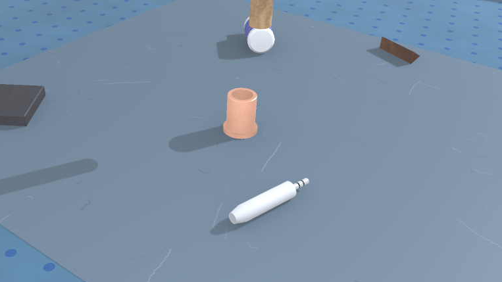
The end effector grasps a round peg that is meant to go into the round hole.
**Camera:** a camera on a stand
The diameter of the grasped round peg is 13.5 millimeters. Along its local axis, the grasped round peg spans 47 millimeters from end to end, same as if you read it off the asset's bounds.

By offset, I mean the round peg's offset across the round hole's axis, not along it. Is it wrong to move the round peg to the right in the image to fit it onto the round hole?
Yes
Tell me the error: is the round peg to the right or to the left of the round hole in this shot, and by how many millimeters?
To the right, 8.0 millimeters
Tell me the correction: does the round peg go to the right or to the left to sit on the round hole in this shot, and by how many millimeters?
To the left, 8.0 millimeters
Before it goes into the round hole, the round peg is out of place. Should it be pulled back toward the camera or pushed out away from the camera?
Pulled back
